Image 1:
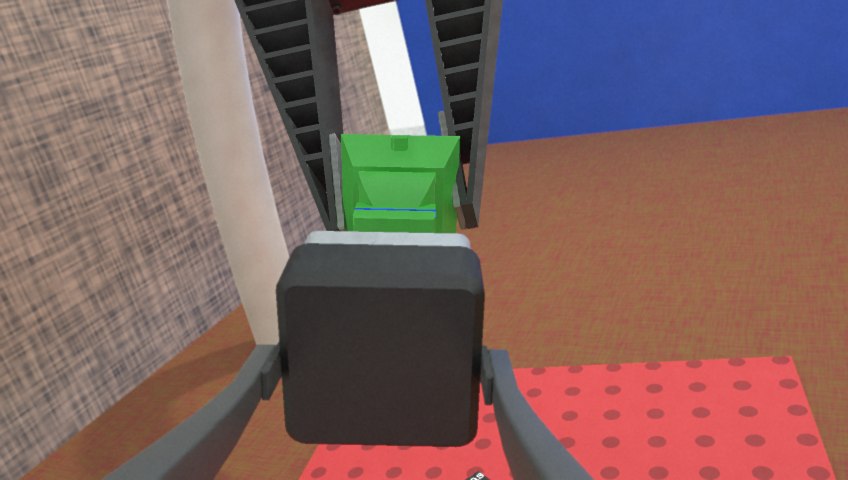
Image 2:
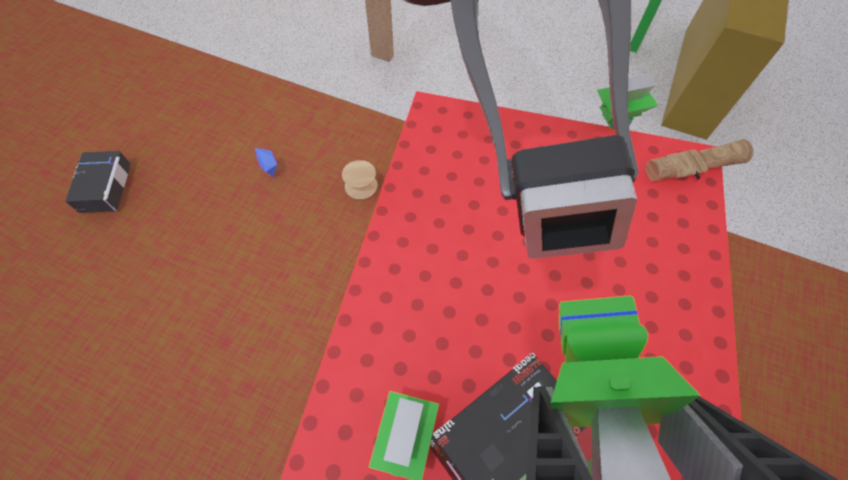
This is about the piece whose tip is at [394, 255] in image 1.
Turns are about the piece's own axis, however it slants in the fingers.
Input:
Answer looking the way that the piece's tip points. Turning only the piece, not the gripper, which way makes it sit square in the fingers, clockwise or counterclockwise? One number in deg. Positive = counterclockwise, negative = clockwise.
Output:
-12.9
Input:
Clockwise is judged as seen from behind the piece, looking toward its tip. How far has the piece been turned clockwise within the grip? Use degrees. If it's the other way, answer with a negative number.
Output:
-12.9
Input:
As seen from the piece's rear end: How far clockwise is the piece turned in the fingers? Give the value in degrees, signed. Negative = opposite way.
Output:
-12.9
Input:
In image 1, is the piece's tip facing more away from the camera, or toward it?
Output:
Toward
